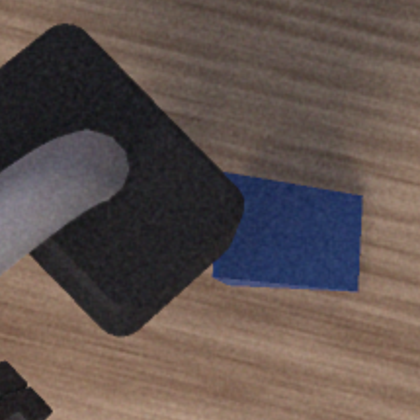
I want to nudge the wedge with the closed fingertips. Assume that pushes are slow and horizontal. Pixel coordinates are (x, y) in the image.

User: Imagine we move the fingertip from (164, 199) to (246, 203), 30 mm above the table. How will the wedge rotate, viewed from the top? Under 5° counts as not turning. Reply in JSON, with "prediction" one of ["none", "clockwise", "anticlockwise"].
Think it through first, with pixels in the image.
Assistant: In the image, it goes mostly right.
The center of mass is at (273, 235). Projected to the push's height, it's at (269, 232).
The push's line passes above the center of mass.
Pushing right, above the center of mass, turns it clockwise.
Answer: {"prediction": "clockwise"}
